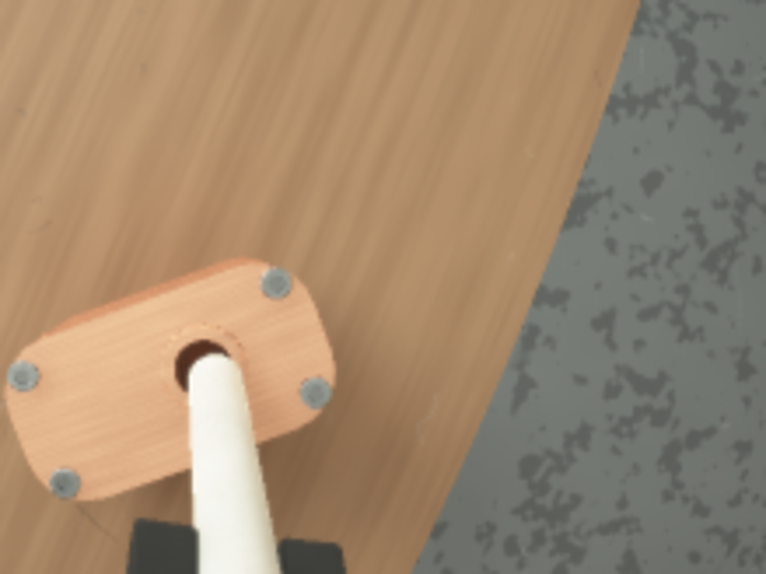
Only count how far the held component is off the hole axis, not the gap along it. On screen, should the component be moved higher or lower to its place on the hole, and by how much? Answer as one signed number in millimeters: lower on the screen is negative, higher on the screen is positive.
+1.6 mm
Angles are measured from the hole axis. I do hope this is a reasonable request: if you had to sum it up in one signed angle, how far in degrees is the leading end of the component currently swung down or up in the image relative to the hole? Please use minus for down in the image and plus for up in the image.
+11°
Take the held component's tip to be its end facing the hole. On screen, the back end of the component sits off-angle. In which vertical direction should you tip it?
Up
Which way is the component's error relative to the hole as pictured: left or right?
Right
